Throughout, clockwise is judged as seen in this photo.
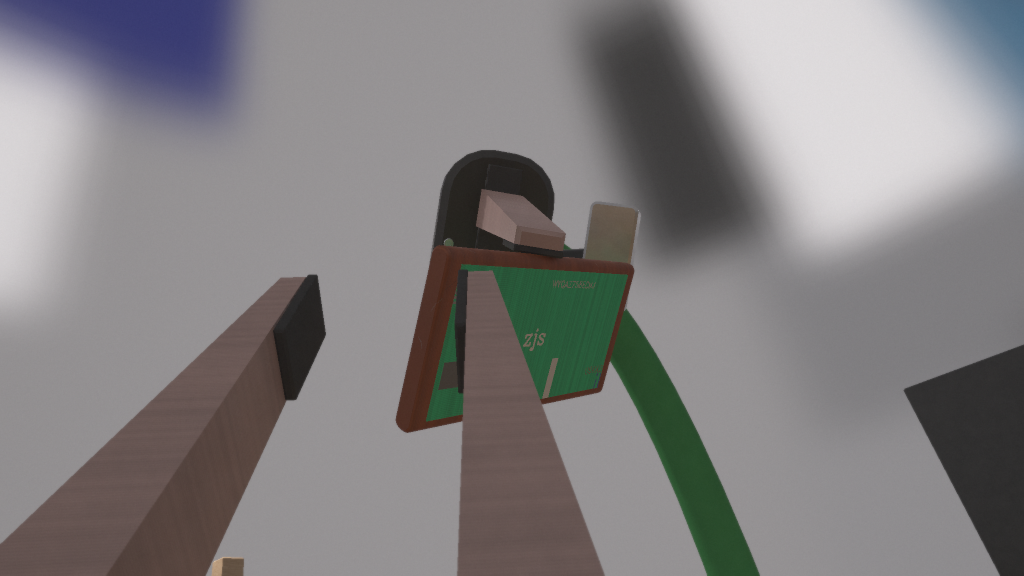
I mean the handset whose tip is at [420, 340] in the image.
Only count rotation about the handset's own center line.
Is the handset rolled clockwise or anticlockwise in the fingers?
Clockwise
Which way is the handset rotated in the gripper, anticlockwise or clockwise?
Clockwise
